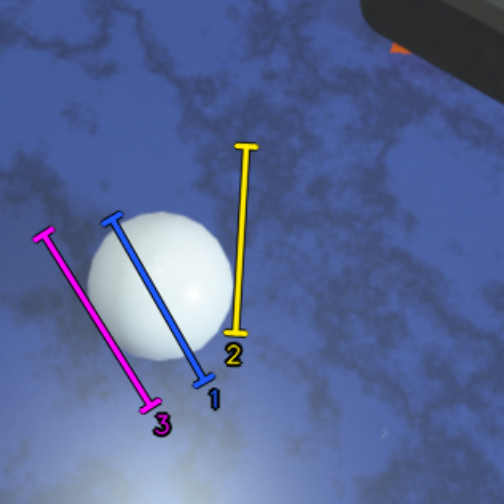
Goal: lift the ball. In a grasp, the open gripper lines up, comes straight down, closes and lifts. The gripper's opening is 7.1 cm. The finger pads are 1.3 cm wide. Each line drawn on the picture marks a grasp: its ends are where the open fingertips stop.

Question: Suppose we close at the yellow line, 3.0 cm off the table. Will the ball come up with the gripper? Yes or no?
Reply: No
